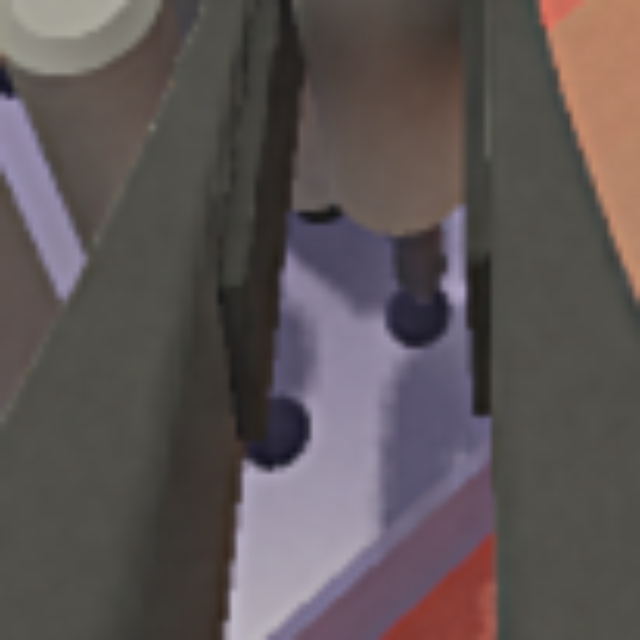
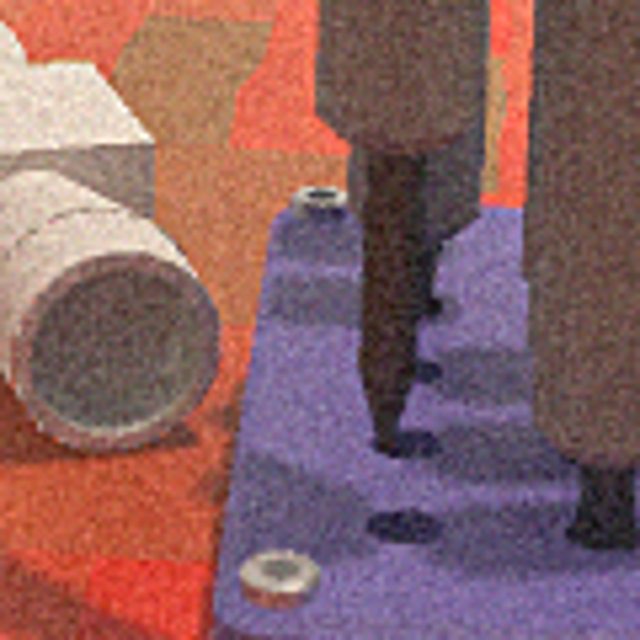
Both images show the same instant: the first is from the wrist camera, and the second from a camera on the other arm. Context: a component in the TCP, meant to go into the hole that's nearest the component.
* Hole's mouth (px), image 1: (418,313)
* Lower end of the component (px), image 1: (425,301)
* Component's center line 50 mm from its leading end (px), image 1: (389,46)
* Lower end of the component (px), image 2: (384,451)
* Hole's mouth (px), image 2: (405,526)
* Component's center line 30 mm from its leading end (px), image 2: (397,113)
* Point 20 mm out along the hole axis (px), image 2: (414,308)
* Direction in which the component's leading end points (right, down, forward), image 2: [-0.03, 0.95, 0.31]
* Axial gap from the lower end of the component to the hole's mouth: 6.9 mm
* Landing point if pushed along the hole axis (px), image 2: (381,525)
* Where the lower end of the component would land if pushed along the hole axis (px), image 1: (429,329)

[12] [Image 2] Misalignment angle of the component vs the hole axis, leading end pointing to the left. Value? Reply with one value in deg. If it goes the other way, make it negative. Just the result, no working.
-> 0

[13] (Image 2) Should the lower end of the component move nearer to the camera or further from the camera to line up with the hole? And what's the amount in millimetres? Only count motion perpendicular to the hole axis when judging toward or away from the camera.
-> Nearer, 0.1 mm

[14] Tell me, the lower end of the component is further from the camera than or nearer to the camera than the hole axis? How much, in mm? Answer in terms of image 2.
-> Further, 0.1 mm

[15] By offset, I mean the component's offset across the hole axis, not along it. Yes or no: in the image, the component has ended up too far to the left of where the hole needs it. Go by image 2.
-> Yes

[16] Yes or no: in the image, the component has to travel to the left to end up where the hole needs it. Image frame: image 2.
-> No
